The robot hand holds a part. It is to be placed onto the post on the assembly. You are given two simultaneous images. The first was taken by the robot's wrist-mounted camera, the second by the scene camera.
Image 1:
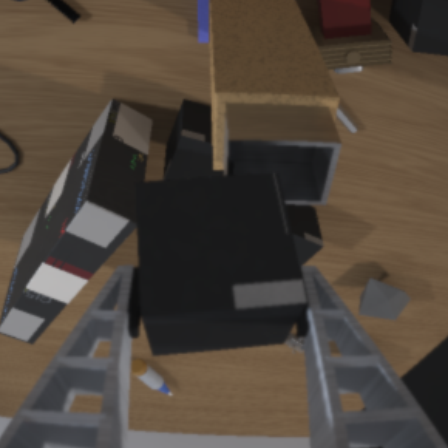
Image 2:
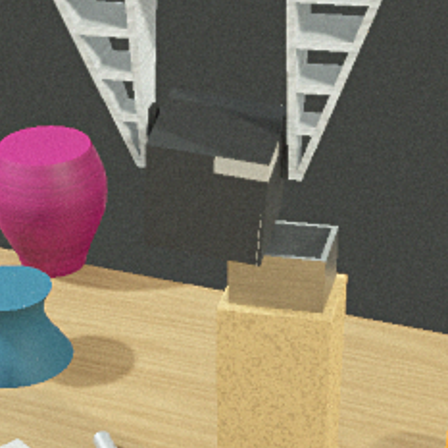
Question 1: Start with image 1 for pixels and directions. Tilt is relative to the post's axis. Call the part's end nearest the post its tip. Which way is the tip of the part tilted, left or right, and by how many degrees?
Left, 4 degrees

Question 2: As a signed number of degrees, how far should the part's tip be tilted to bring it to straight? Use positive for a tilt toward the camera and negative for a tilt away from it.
-11°

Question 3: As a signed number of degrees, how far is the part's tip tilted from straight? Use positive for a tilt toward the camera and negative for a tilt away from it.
+11°

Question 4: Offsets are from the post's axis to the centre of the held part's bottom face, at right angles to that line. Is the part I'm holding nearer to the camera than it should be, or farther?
It's farther than it should be.

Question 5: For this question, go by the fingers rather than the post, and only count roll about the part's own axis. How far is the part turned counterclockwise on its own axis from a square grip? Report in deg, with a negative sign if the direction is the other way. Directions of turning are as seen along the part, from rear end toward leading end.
0
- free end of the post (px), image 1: [281, 174]
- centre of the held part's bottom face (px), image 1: [206, 208]
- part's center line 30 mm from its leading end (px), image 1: [219, 315]
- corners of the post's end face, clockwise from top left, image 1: [228, 139], [341, 143], [325, 205], [225, 203]
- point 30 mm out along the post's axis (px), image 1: [296, 264]
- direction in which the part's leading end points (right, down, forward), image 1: [-0.10, -0.91, 0.41]
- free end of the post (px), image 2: [283, 239]
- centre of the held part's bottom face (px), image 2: [213, 226]
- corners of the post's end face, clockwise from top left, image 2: [244, 217], [338, 226], [325, 261], [228, 252]
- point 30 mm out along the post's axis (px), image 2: [286, 141]
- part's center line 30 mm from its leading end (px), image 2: [218, 138]
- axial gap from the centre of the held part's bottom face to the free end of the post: 5.8 mm
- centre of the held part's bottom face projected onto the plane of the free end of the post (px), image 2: [213, 244]
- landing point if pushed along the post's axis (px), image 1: [206, 193]

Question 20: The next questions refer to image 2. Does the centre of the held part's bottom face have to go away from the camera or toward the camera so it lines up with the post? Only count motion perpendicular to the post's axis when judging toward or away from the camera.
away
